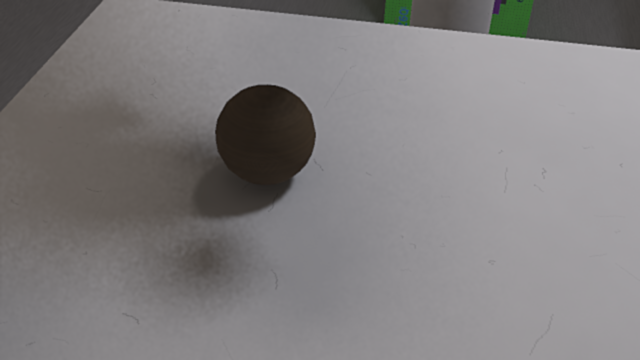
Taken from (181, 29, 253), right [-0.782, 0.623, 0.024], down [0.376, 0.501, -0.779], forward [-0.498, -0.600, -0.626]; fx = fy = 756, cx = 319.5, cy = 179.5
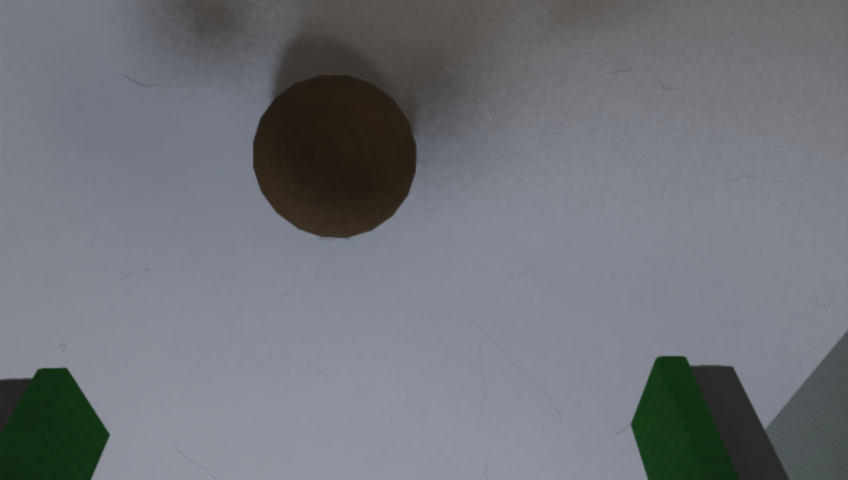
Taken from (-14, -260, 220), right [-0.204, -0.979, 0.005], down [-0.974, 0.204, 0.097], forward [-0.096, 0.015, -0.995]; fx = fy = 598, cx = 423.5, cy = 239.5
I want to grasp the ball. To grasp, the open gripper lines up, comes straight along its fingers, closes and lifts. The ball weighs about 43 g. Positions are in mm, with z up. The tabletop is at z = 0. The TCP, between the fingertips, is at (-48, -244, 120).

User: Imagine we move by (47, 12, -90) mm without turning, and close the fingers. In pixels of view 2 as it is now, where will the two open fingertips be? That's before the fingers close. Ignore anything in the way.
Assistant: (171, 162) and (473, 156)

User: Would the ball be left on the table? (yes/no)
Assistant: no

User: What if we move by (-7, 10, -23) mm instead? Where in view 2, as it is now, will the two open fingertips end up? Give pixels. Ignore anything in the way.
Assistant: (113, 404) and (561, 395)

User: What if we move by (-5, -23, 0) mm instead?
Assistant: (225, 402) and (774, 392)

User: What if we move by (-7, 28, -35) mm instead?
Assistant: (66, 400) and (473, 392)
